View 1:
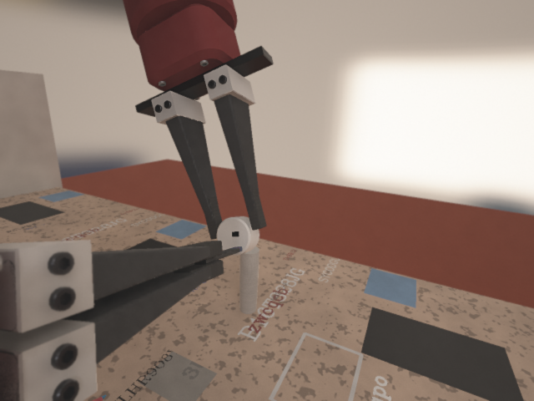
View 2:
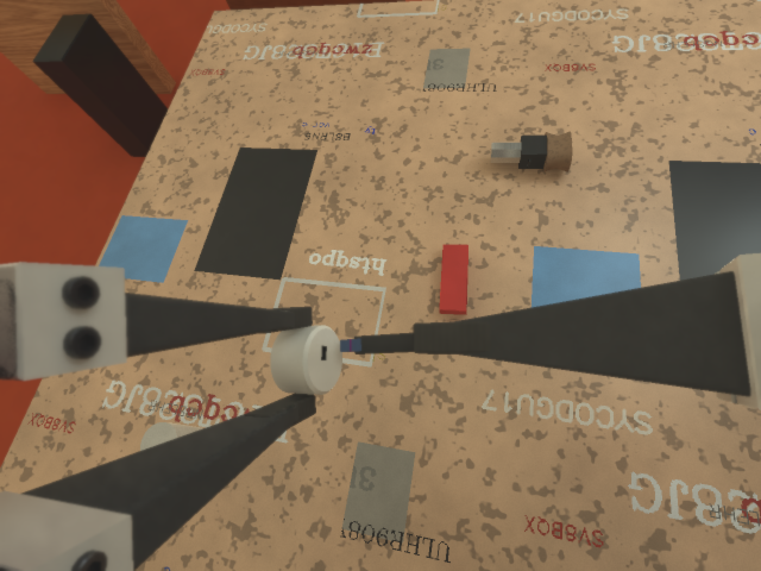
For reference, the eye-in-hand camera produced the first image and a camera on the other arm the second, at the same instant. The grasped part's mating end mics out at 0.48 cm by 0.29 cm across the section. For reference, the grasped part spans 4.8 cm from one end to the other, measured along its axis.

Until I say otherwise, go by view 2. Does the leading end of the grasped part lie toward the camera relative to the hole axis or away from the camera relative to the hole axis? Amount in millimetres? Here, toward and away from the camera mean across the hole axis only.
9.7 mm away
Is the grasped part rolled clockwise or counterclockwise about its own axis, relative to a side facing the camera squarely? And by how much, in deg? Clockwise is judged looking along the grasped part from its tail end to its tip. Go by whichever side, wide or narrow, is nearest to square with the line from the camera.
Unclear from this view: somewhere between 27° clockwise and 12° counterclockwise. I'd look again from closer, or from another side.
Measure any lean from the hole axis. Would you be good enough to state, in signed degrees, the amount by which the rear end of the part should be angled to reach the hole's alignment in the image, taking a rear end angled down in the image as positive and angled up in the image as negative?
+2°
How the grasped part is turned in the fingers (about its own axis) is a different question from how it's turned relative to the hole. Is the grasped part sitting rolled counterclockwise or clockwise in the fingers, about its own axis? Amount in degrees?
Hard to tell from this view: probably between 4° clockwise and 29° counterclockwise. I'd look again from closer, or from another side.
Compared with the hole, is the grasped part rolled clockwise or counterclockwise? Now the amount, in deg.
Hard to tell from this view: somewhere between 9° clockwise and 24° counterclockwise. I'd look again from closer, or from another side.
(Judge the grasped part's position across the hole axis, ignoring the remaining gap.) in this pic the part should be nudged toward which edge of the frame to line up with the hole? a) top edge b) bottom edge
b
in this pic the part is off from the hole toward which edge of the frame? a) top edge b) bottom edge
a
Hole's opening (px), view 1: x=235, y=234
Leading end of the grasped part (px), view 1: x=239, y=248
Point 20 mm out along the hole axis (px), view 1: x=220, y=237
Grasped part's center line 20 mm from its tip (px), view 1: x=225, y=253
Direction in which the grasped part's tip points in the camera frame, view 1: [0.32, 0.02, 0.95]
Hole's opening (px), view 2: x=324, y=353
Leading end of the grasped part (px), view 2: x=342, y=346
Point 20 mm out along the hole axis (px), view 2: x=370, y=353
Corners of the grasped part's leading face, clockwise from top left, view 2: x=340, y=339, x=344, y=340, x=344, y=352, x=340, y=352
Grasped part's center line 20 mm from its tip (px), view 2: x=387, y=343
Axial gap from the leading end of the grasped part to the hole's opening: 2.0 mm
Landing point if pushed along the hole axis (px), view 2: x=337, y=346
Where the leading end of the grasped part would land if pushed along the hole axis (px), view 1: x=240, y=248
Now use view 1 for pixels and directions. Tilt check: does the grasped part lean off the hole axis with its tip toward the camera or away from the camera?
Away
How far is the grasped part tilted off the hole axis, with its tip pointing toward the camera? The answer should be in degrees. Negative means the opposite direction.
-2
